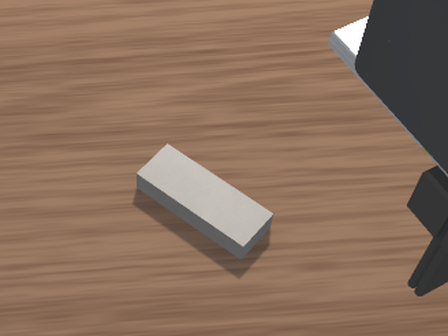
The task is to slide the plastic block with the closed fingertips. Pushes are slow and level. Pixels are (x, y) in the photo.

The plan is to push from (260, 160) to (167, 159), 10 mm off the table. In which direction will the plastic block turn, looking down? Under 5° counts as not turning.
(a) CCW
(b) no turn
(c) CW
a

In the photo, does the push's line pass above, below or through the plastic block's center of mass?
Above it

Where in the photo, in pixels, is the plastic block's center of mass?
(203, 200)

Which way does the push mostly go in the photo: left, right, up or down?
left
